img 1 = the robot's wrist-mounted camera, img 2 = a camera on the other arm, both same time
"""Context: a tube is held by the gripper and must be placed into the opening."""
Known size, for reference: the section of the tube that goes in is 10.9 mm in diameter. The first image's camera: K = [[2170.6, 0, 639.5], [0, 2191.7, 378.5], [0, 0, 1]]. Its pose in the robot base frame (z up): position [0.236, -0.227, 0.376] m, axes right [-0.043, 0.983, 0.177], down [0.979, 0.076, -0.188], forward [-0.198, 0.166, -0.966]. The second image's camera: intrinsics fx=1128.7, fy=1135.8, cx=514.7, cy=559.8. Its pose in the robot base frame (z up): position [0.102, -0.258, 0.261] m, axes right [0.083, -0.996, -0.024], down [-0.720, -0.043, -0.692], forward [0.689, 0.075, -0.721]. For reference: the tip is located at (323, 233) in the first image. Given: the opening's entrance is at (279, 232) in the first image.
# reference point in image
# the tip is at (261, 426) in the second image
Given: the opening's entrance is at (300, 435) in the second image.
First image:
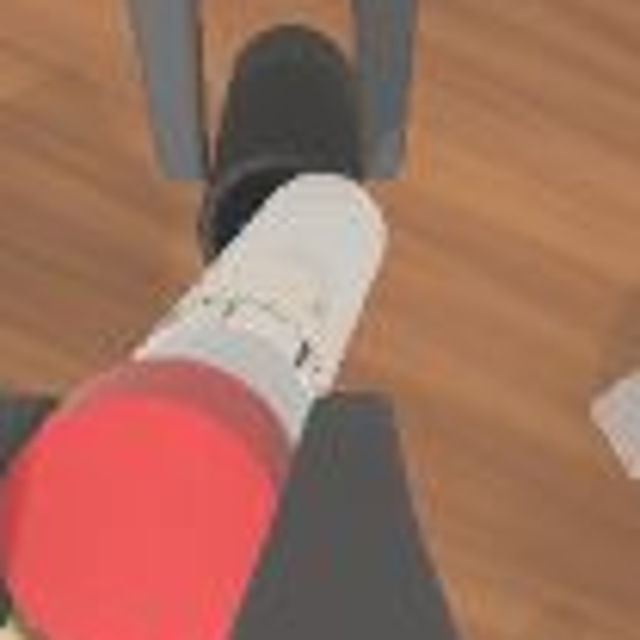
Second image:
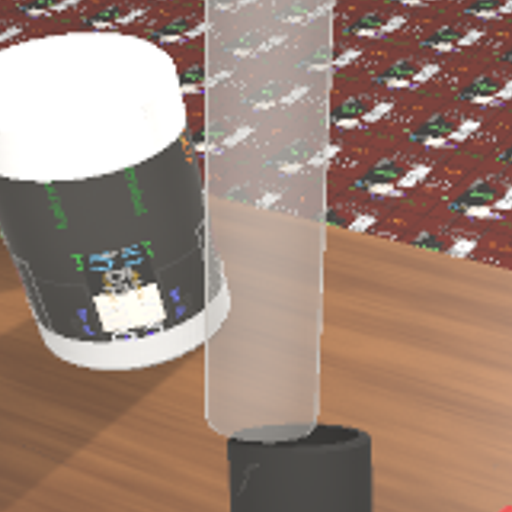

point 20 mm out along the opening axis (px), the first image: (274, 299)
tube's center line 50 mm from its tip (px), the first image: (253, 349)
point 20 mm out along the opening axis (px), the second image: (292, 224)
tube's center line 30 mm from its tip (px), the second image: (267, 100)
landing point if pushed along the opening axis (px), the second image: (261, 434)
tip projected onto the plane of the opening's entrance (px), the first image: (323, 231)
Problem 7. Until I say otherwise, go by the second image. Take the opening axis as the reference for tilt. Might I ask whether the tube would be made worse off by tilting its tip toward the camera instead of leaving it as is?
No
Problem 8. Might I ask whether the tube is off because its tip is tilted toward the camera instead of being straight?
No
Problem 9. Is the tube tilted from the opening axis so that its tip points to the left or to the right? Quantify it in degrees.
left, 3.5°
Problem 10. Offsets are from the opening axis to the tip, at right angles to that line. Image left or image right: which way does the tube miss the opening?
Image left
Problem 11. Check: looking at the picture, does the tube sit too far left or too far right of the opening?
Too far left
